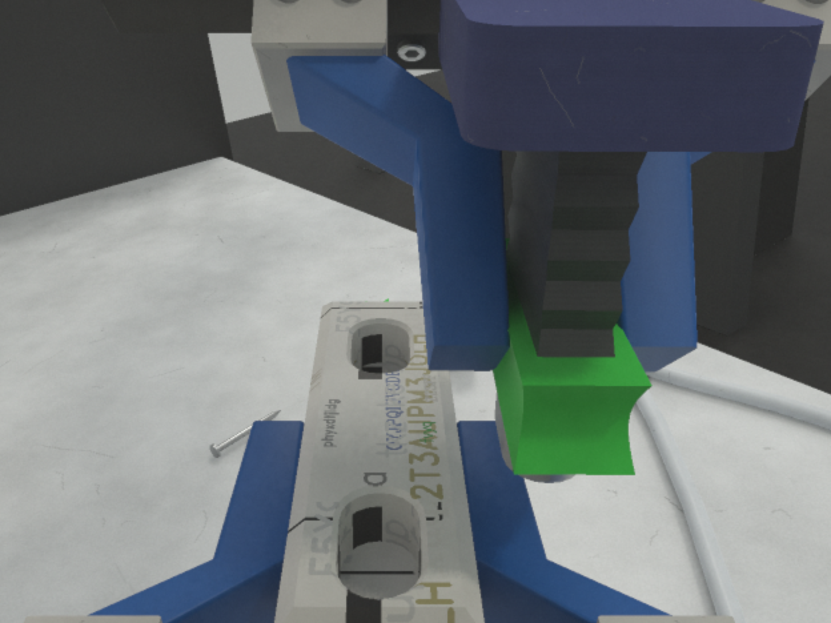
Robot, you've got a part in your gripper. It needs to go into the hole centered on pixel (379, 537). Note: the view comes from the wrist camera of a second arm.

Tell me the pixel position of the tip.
(537, 439)

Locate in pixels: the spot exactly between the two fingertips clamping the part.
(553, 359)

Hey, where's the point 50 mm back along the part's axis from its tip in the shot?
(578, 70)

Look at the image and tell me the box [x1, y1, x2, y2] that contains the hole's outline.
[335, 489, 422, 593]

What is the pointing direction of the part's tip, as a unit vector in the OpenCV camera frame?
[0.00, 0.89, 0.45]

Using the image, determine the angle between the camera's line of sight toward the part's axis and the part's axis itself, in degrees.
53°

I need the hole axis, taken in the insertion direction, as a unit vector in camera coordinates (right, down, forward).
[0.00, 0.89, 0.45]

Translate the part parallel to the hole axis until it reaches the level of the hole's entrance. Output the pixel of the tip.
(531, 494)

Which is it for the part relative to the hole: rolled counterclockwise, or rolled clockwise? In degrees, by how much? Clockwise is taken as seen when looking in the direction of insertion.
clockwise, 1°

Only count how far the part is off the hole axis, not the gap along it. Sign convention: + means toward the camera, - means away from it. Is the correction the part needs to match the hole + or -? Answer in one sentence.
The correction is +.

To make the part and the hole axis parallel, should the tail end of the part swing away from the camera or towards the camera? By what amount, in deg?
0°

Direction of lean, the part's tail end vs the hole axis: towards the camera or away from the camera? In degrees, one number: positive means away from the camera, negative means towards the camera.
0
